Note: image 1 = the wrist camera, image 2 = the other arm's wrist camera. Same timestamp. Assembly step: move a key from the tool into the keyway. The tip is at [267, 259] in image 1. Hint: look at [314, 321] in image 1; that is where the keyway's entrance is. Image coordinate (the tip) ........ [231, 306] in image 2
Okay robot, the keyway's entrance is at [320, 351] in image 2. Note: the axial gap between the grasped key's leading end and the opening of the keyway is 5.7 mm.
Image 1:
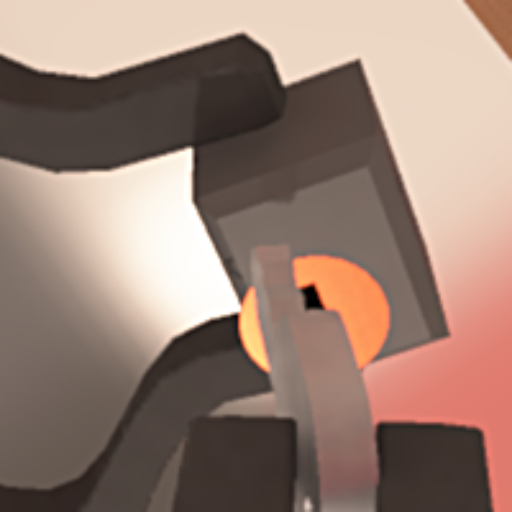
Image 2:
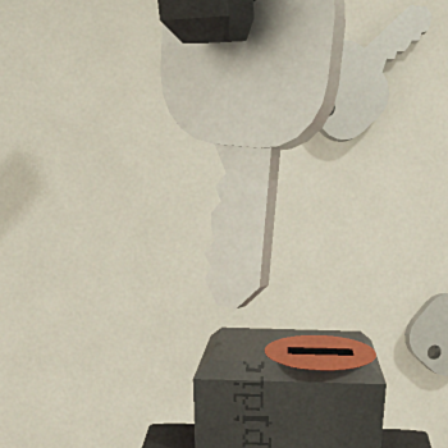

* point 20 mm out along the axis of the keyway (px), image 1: [329, 450]
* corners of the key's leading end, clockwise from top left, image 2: [217, 306], [227, 303], [245, 306], [235, 309]
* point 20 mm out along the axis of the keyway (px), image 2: [327, 184]
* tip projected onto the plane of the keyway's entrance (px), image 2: [231, 351]
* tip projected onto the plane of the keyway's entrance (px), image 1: [265, 227]
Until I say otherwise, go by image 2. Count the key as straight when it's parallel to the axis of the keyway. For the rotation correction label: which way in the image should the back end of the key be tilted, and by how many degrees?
Left, 4°
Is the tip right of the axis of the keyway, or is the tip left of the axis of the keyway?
left
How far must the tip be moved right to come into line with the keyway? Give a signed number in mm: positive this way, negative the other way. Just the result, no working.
+11
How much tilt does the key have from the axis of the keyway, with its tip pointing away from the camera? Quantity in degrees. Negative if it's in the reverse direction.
-5
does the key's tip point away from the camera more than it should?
no
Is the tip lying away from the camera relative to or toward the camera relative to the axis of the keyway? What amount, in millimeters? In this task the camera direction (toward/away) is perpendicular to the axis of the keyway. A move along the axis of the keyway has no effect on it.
1 mm toward
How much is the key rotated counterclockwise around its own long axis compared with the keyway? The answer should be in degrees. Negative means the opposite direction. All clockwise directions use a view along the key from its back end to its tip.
-21
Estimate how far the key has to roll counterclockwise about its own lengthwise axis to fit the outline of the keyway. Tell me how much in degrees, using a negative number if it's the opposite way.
+21
